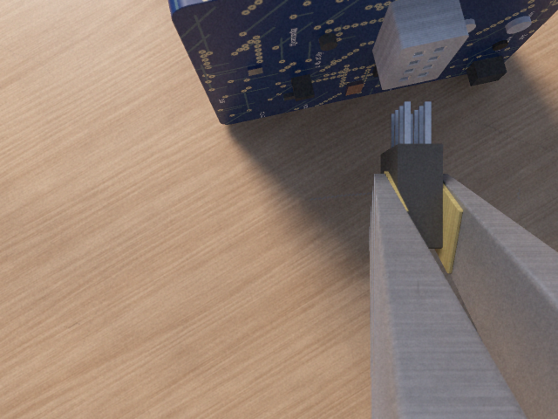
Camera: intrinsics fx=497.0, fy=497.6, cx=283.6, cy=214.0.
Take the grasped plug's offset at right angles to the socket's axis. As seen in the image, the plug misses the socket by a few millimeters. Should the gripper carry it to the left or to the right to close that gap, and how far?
To the right, 6 mm
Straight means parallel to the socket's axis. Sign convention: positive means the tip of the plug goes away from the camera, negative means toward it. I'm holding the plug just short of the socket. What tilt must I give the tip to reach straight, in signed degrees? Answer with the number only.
3
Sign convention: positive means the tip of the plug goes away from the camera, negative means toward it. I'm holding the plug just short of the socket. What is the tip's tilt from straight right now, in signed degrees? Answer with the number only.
-3
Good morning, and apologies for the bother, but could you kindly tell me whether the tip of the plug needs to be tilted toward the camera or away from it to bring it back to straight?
Away
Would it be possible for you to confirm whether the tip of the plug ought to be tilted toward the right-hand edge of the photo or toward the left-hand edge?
It ought to be tilted toward the left-hand edge.
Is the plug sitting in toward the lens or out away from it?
out
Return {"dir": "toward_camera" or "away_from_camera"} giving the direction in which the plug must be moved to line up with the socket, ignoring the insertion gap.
{"dir": "toward_camera"}
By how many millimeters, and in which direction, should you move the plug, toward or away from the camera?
4 mm toward the camera
